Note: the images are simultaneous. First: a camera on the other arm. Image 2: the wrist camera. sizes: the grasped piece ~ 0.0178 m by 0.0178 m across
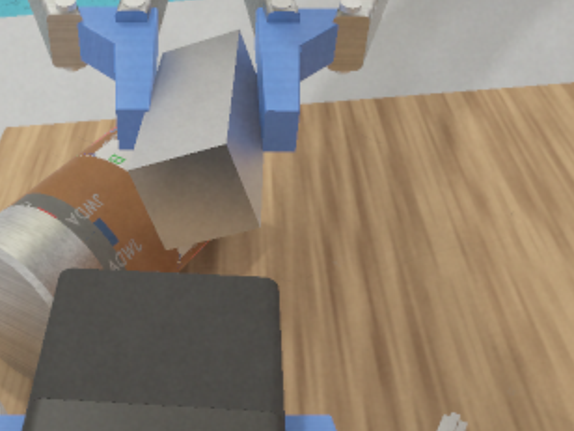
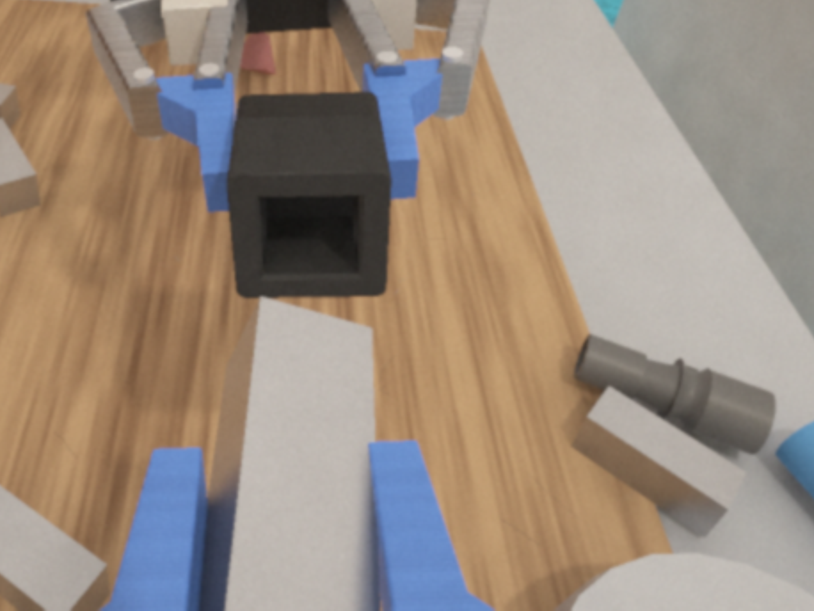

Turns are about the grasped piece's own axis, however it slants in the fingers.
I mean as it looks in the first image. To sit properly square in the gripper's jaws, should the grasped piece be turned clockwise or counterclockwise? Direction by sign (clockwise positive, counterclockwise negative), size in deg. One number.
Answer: 21
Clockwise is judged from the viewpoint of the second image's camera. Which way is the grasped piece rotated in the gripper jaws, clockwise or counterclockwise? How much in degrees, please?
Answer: 21° clockwise
